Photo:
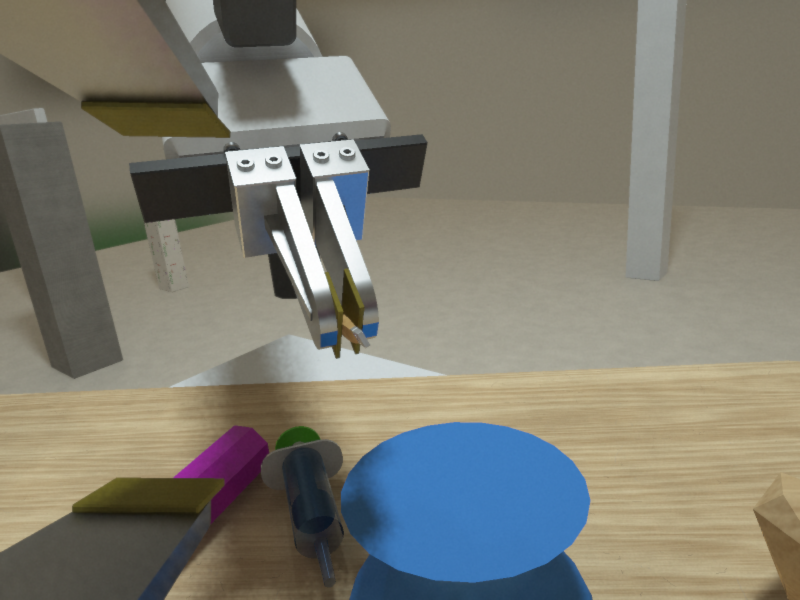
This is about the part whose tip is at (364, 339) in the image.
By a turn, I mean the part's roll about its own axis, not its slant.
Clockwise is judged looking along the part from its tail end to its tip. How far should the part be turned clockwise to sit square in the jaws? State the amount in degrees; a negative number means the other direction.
-22
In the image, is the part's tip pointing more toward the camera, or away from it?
Toward
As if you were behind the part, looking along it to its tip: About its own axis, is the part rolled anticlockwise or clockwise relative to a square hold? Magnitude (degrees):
22° clockwise
